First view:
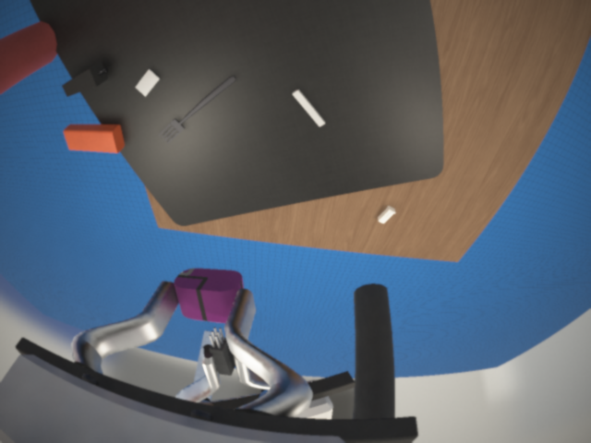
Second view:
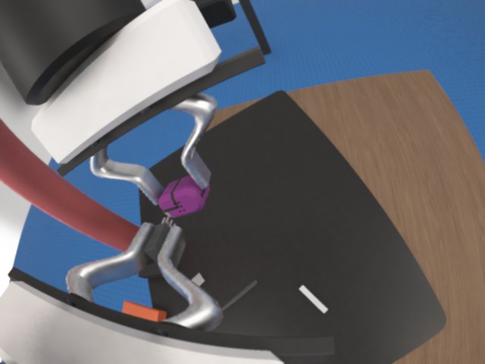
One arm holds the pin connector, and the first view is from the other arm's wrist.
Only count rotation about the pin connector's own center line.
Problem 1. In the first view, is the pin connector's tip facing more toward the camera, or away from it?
toward
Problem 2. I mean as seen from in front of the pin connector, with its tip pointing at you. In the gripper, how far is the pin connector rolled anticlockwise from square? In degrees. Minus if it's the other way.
-26.4
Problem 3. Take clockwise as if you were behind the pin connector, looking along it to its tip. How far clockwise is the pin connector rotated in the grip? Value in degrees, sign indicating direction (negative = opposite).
-26.4
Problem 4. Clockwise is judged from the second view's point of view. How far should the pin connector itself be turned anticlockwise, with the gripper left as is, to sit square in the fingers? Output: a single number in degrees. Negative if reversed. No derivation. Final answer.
-26.4
